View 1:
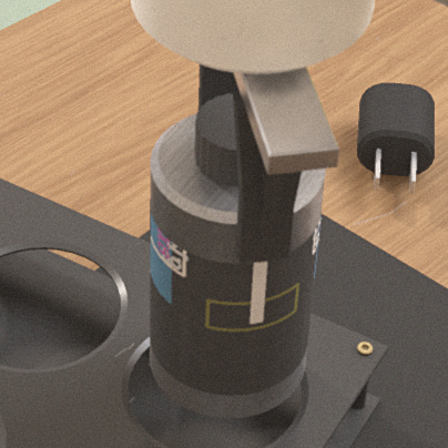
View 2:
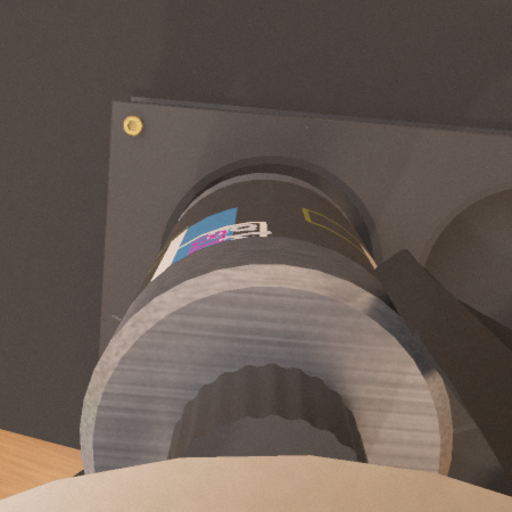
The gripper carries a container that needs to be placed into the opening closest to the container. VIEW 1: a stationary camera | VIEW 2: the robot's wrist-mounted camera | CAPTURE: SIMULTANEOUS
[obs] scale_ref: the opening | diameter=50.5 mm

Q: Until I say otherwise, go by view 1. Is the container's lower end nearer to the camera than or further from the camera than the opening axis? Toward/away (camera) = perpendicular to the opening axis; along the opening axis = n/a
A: further
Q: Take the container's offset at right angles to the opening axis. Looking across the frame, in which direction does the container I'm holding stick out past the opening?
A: To the right.
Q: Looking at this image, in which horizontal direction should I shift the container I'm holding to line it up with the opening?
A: To the left.
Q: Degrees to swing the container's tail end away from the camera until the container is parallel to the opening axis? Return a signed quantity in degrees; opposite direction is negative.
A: 0
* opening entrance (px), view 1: x=215, y=386
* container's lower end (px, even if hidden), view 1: x=227, y=361
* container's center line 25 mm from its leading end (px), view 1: x=230, y=301
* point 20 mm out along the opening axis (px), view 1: x=217, y=340
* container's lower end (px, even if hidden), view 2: x=263, y=268
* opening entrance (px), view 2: x=270, y=267
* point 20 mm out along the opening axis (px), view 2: x=272, y=292
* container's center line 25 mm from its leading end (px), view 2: x=264, y=304
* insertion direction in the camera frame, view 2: [0.00, -0.18, 0.98]
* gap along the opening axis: 10.4 mm
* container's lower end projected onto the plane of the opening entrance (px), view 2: x=263, y=256
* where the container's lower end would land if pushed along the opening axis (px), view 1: x=226, y=384
